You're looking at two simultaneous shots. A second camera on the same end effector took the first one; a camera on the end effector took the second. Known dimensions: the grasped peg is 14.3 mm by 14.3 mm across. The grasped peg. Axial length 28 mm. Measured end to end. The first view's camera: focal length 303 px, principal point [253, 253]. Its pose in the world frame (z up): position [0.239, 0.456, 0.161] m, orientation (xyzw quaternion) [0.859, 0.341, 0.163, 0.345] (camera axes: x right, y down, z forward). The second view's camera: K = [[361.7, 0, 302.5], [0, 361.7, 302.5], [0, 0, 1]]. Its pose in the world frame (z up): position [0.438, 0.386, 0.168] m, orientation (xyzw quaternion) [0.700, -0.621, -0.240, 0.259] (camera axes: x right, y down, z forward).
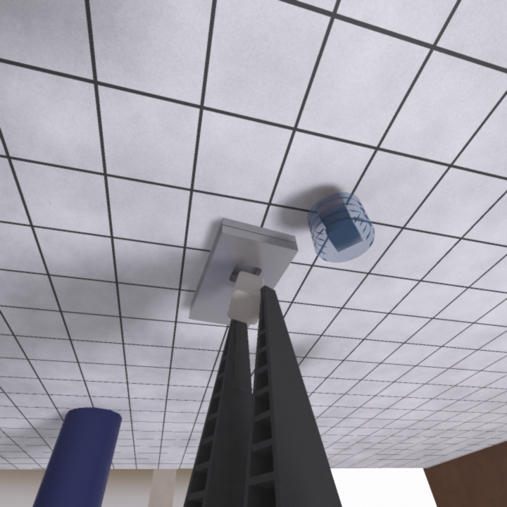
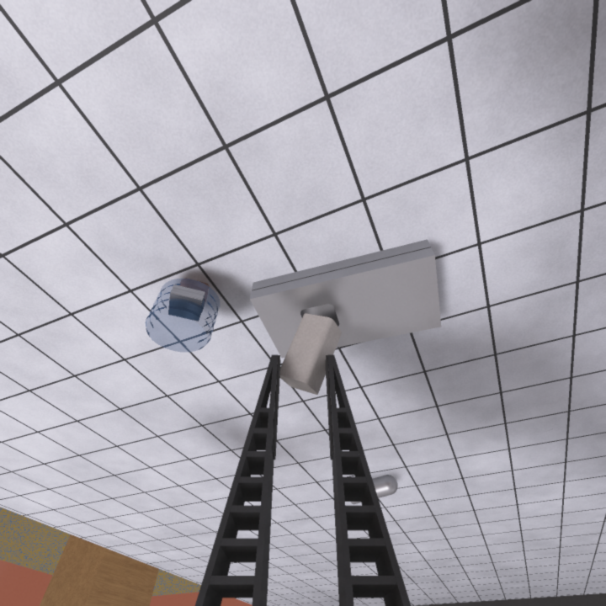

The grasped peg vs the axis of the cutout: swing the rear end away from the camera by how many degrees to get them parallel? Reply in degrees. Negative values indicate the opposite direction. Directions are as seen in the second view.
-22
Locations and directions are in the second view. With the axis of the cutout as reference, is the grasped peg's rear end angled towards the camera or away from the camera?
away
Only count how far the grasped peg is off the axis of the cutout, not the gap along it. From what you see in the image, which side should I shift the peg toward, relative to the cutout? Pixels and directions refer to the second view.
The left
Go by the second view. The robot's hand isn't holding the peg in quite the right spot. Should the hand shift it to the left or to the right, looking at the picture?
It should shift it to the left.
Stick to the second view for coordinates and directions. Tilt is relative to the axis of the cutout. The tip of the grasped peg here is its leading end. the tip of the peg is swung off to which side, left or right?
right
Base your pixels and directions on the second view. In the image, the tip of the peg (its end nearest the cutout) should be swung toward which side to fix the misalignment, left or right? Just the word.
left
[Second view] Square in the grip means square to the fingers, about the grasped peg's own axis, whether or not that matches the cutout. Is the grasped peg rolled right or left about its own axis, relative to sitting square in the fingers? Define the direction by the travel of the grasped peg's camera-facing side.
left
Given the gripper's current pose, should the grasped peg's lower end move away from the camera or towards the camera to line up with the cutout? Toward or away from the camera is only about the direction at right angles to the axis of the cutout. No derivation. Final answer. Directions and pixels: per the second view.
away
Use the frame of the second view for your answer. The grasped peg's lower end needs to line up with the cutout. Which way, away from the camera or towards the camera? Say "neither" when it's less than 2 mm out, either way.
away
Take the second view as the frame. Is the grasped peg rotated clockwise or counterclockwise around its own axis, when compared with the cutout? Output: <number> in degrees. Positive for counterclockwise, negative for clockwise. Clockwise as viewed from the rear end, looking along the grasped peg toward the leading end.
3
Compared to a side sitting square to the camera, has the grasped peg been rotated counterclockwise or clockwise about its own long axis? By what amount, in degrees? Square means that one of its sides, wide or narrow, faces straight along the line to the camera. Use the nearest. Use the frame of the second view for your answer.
counterclockwise, 31°
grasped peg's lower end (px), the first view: [248, 286]
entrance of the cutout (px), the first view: [245, 274]
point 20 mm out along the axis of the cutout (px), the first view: [246, 304]
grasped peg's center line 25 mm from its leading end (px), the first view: [246, 304]
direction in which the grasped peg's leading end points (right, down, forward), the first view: [0.03, -0.24, 0.97]
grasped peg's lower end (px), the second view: [323, 323]
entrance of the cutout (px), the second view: [320, 318]
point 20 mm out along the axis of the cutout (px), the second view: [321, 352]
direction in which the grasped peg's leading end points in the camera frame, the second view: [0.38, -0.84, 0.39]
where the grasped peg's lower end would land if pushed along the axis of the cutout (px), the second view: [322, 314]
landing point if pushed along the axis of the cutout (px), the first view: [248, 277]
